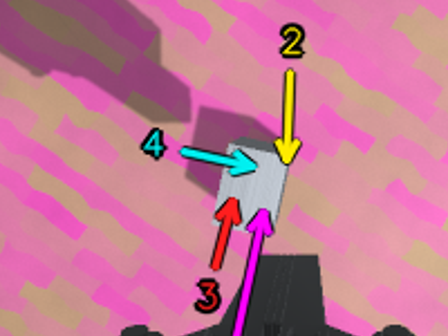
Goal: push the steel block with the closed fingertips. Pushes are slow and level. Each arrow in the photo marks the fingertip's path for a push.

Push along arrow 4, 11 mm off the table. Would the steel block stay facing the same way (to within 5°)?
No
